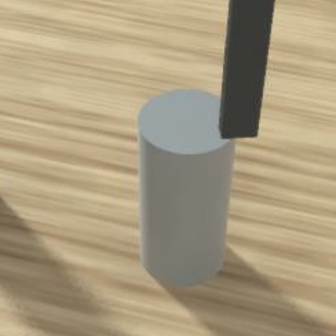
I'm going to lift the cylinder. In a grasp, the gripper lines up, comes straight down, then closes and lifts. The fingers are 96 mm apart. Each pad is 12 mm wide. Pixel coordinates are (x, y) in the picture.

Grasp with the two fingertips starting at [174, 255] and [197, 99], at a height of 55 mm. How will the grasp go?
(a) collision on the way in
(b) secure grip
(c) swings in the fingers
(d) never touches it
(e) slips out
b
